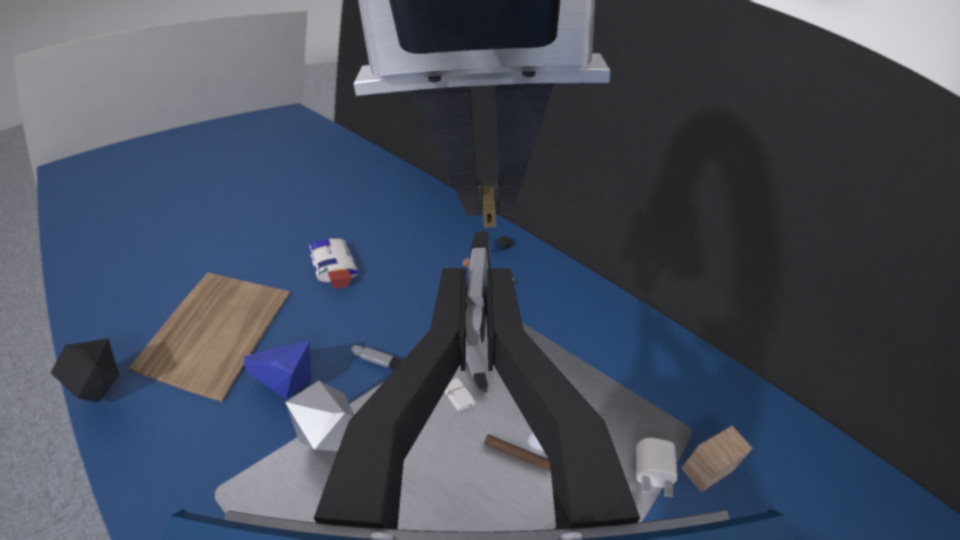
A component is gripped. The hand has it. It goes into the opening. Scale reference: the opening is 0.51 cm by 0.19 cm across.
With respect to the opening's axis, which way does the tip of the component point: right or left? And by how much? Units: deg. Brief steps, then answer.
Tip at [483, 233]
50 mm back along its center line: [476, 310]
If it were straight, that would be at [485, 319]
The difference has a component of 8.4 px left
At about 3.21 px/mm, that's 8.4 / 3.21 = 2.6 mm
Its rear end leans asin(2.6 / 50) = 3° that way, so its tip points right
Answer: Right, 3°
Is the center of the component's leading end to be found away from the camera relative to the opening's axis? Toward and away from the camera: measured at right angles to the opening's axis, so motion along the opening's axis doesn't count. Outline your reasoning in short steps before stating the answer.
Tip at [483, 233], opening at [489, 218]
Gap along the axis ≈ 16.7 mm
Pushed straight in, it lands at [483, 212]
Its miss has a component of 6.1 px toward the camera
Scale that way ≈ 2.03 px/mm
Offset = 6.1 / 2.03 = 3.0 mm
Answer: No
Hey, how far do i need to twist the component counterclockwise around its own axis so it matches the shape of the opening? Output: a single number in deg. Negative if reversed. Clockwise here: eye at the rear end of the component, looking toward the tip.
-3
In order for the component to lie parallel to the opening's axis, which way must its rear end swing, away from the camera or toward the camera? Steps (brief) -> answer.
If it were straight, the component would be seen about 32° from end-on
It's seen about 28° from end-on
Its rear end leans 32 - 28 = 4° toward the camera, so its tip points away from the camera
Answer: Away
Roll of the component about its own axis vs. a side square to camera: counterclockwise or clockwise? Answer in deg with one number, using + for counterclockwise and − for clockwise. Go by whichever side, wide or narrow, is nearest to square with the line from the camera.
+10
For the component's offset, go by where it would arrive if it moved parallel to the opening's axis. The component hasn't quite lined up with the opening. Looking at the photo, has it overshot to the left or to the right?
It has overshot to the left.
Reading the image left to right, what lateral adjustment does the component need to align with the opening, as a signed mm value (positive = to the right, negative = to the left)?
+2.7 mm
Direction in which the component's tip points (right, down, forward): [0.05, -0.54, 0.84]
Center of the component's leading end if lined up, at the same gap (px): [490, 240]
